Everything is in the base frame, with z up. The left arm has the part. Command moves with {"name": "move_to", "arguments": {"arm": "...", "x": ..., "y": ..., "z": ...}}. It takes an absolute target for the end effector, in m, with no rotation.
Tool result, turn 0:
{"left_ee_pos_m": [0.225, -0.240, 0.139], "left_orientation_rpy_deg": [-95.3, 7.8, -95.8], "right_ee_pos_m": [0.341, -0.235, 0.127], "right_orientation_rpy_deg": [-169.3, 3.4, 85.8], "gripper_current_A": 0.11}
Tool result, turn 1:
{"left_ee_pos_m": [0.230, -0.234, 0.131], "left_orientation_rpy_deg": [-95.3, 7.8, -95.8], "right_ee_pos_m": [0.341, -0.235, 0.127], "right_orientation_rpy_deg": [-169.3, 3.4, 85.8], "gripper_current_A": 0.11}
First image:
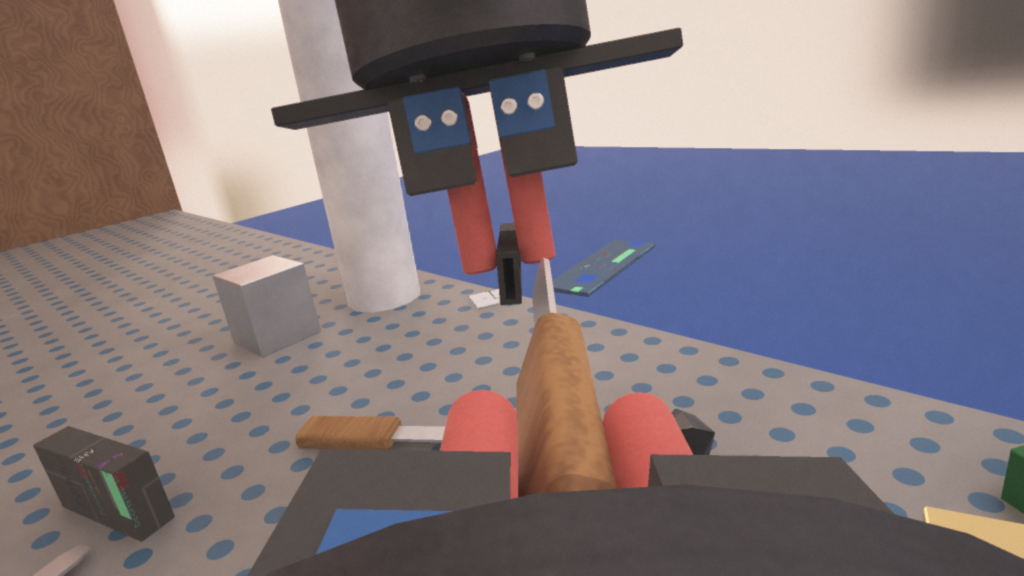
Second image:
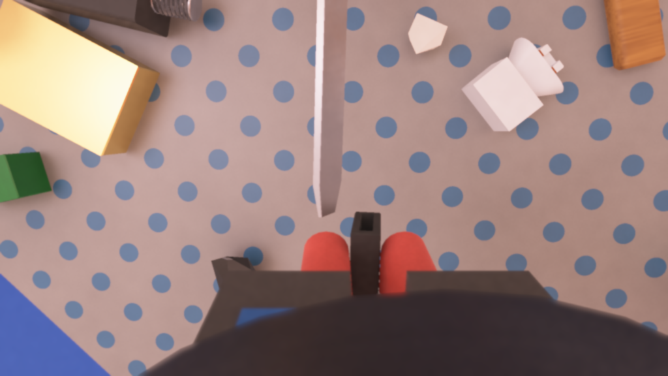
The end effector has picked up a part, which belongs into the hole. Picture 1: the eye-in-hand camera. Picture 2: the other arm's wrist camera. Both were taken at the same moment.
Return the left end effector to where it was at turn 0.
{"name": "move_to", "arguments": {"arm": "left", "x": 0.225, "y": -0.240, "z": 0.139}}
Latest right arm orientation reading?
[-169.3, 3.4, 85.8]
